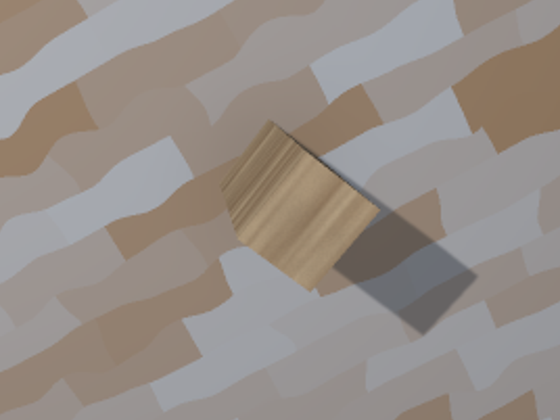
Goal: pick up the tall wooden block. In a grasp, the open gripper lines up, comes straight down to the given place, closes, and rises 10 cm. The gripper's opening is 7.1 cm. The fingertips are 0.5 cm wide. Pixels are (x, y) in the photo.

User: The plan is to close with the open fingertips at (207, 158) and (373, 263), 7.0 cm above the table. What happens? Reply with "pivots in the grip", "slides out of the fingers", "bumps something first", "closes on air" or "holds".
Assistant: holds
